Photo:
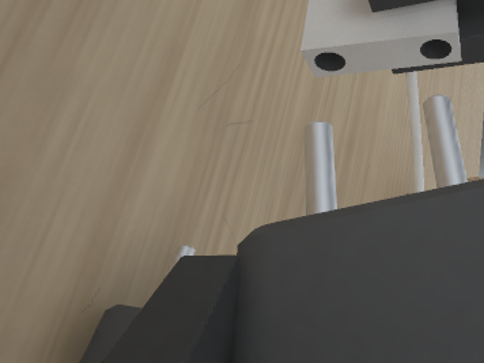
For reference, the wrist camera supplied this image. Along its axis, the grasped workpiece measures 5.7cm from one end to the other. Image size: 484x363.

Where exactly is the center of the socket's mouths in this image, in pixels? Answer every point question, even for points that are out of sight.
[382, 55]
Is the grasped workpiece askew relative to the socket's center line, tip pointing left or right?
left
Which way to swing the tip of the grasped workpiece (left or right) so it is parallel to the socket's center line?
right
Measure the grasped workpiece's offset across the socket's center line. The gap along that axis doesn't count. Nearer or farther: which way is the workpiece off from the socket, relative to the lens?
Nearer
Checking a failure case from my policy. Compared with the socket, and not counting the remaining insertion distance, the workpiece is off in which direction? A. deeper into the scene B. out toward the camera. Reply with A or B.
B
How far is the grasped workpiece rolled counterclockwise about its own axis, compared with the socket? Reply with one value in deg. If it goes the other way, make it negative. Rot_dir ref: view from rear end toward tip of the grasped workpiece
1
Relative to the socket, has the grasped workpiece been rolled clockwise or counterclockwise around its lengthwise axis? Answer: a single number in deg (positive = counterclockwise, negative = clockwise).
1
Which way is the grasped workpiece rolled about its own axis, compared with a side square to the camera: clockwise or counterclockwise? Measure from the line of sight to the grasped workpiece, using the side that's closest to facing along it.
counterclockwise
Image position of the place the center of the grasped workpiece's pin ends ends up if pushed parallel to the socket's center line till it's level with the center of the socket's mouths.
[379, 47]
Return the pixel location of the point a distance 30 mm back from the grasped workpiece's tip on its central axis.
[401, 329]
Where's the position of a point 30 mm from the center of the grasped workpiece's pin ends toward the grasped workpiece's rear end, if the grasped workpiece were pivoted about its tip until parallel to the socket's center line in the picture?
[368, 328]
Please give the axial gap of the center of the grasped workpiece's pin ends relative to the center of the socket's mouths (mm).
13.2 mm
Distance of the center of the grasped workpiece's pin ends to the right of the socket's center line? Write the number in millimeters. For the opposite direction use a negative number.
-0.6
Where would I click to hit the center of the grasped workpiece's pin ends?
[376, 112]
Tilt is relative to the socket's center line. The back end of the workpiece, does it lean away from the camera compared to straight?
Yes
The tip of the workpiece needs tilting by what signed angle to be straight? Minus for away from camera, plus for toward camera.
-5°
